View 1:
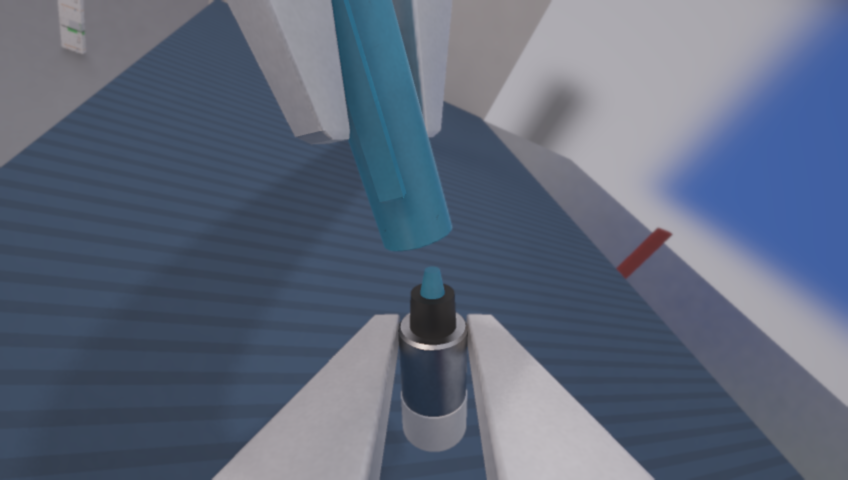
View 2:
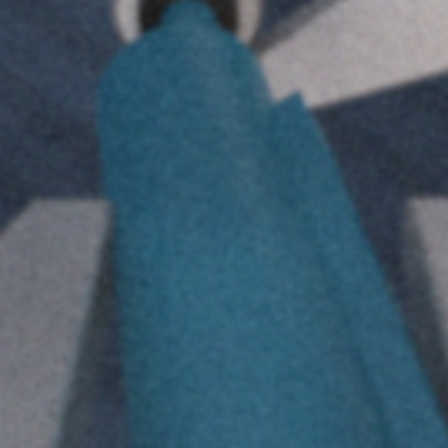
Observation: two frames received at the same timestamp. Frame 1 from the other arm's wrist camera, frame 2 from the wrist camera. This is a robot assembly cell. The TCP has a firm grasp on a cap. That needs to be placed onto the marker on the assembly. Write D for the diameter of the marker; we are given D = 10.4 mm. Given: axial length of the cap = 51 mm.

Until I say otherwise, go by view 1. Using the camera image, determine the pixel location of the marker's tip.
(432, 269)
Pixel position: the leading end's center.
(418, 236)
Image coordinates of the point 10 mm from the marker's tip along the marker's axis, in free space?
(431, 223)
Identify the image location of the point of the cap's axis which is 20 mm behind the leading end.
(389, 139)
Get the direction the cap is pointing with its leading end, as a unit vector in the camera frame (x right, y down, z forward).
[0.26, 0.91, 0.31]
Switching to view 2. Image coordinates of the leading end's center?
(182, 99)
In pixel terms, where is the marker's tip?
(189, 38)
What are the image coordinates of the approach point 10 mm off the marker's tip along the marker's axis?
(191, 66)
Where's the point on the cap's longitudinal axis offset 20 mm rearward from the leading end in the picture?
(216, 241)
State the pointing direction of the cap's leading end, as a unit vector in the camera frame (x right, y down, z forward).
[-0.15, -0.37, 0.92]
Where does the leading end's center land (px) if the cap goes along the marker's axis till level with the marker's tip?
(182, 80)
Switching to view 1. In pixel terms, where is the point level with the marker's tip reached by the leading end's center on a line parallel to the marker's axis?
(419, 264)
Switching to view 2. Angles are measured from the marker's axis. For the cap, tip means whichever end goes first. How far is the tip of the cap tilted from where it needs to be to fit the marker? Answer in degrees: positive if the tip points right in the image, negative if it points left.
-6°
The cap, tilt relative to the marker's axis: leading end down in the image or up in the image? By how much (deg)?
13 deg up
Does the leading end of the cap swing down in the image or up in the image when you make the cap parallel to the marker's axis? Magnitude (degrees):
13 deg down
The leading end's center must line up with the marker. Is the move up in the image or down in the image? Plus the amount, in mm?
4 mm up
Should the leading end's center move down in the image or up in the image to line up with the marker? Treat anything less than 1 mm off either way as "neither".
Up
